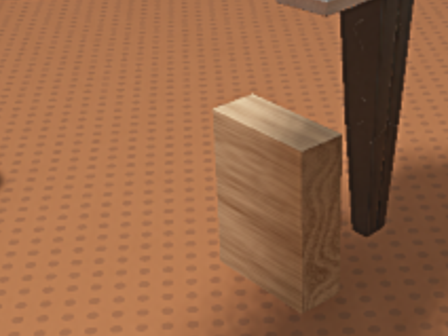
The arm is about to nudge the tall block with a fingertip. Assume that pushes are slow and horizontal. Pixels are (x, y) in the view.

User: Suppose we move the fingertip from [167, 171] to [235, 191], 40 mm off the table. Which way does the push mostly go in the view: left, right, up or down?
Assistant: right

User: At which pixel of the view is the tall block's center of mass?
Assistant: [276, 202]

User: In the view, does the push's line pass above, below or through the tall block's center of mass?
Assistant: Through it

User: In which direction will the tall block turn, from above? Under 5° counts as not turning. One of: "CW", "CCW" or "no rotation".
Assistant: no rotation
